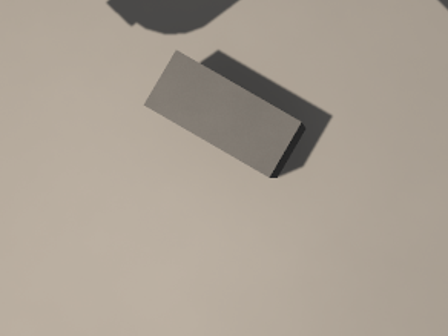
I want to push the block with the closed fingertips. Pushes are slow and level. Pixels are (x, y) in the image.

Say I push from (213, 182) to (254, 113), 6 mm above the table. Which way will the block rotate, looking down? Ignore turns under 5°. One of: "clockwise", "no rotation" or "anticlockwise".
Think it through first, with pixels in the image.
In the image, it goes mostly up.
The center of mass is at (230, 117). Projected to the push's height, it's at (234, 120).
The push's line passes right of the center of mass.
Pushing up, right of the center of mass, turns it counterclockwise.
Answer: anticlockwise
